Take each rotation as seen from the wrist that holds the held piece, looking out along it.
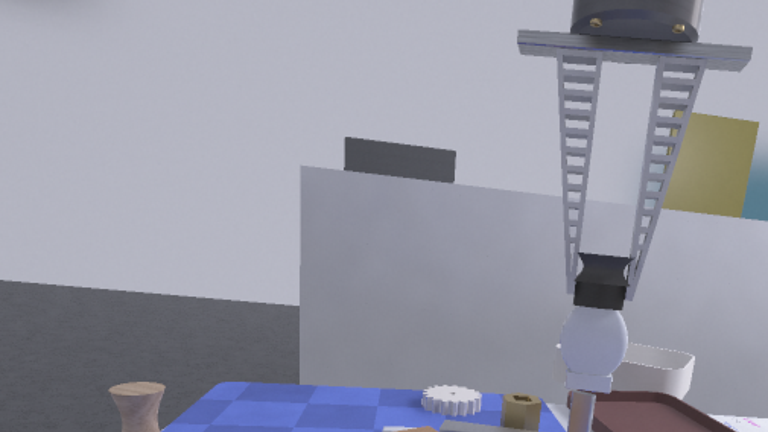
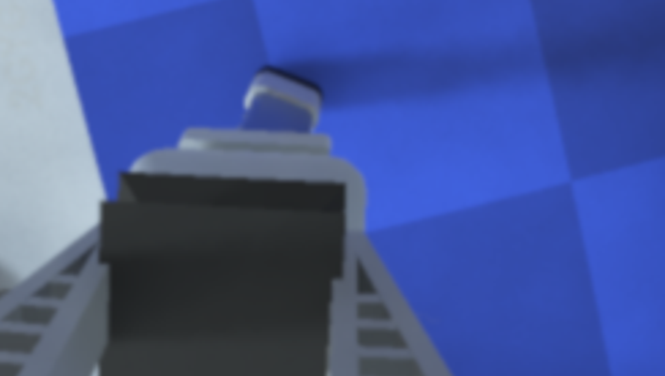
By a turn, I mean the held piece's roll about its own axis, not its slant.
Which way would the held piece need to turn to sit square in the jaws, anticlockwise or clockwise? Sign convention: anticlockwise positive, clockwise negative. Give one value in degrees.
0
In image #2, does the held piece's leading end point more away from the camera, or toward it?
away
